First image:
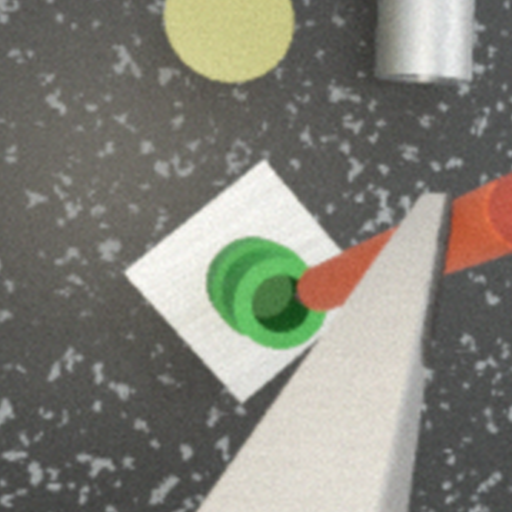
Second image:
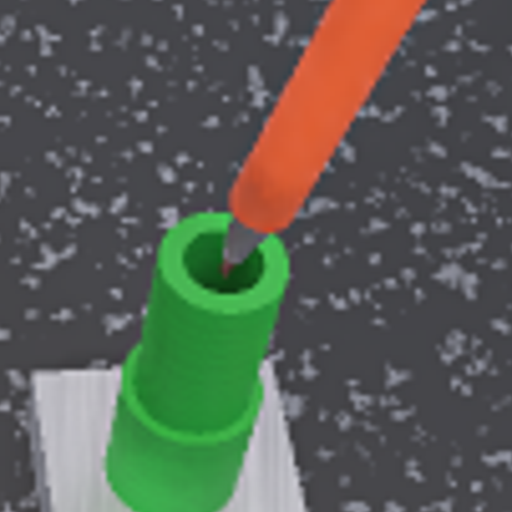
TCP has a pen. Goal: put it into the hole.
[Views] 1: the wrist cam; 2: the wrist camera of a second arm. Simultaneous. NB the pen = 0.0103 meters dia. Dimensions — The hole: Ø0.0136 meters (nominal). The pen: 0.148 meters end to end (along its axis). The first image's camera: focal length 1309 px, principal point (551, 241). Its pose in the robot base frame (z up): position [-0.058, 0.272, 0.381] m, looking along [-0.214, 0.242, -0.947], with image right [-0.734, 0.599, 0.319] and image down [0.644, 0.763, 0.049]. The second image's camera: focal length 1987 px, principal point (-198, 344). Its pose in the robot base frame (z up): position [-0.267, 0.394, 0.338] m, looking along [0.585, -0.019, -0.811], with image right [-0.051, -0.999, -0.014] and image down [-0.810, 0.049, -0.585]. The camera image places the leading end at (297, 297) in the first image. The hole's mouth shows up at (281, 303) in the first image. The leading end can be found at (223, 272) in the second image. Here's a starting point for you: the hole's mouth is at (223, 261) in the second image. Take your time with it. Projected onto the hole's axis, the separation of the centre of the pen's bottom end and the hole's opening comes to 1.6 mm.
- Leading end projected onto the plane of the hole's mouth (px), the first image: (296, 297)

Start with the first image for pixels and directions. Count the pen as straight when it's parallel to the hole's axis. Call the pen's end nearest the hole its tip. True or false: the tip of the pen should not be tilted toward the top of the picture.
False

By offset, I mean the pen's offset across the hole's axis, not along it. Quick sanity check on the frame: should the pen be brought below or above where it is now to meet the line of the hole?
Below

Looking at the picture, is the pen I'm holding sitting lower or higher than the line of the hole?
higher
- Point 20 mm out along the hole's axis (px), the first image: (293, 312)
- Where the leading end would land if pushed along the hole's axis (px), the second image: (221, 278)
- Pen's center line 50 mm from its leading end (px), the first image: (355, 274)
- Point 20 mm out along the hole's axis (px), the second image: (244, 182)
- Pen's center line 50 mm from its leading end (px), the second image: (316, 109)

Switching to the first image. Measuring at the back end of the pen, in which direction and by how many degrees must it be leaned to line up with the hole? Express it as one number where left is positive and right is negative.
+5°

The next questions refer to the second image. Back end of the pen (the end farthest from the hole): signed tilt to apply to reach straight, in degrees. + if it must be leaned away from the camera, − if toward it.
8°

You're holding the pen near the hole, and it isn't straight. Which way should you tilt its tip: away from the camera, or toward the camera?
toward
